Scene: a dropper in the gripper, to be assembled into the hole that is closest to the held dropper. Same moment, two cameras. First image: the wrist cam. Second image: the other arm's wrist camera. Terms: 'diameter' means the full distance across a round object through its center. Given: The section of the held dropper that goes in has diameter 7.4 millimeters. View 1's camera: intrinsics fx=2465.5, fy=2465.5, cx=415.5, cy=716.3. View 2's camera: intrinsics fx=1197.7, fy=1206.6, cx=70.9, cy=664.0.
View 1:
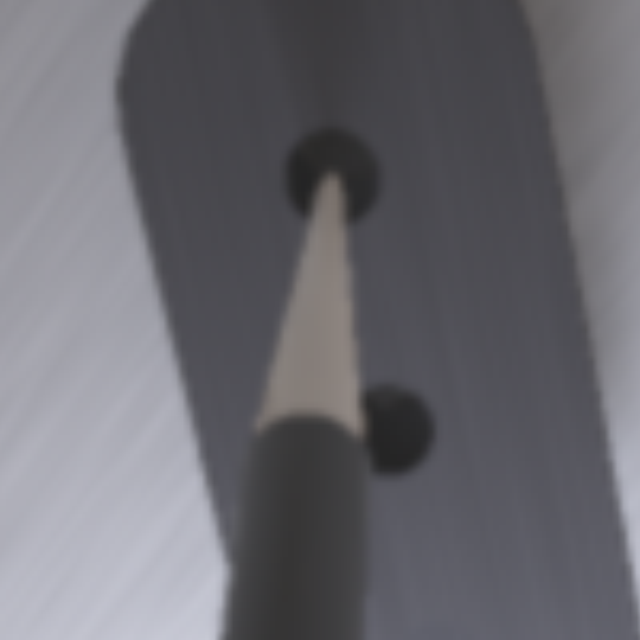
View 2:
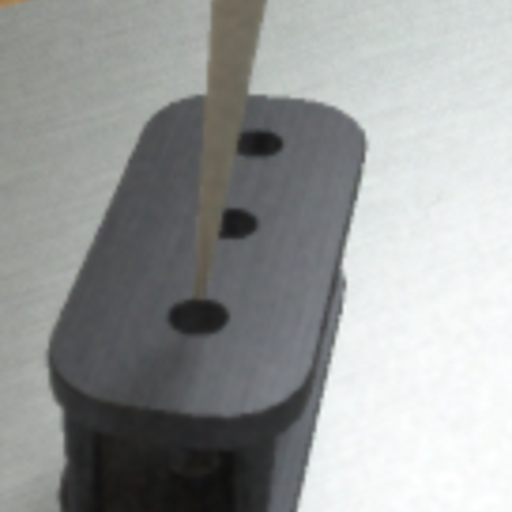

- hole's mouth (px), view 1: (332, 178)
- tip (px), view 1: (330, 185)
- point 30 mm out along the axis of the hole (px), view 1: (313, 245)
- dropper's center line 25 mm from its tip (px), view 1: (318, 330)
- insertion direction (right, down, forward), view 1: [0.01, -0.36, 0.93]
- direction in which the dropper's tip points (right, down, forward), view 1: [0.01, -0.59, 0.81]
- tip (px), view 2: (199, 297)
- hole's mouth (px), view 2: (198, 316)
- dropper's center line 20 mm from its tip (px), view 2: (221, 129)
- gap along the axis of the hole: 2.8 mm
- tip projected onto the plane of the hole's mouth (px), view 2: (198, 316)
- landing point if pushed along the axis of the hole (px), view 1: (332, 179)

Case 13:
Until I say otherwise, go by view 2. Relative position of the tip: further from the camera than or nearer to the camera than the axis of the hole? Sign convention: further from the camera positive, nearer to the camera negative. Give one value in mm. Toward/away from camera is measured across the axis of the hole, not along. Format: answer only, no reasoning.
0.1

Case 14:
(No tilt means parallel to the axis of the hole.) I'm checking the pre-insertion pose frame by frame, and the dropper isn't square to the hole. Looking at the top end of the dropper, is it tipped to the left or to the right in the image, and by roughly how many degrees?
To the right, about 5.4°

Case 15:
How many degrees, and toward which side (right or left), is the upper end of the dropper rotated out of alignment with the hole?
5.4° to the right

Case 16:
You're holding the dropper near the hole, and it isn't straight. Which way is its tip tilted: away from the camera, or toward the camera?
toward

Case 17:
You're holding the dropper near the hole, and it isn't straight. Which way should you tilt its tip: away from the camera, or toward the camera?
away
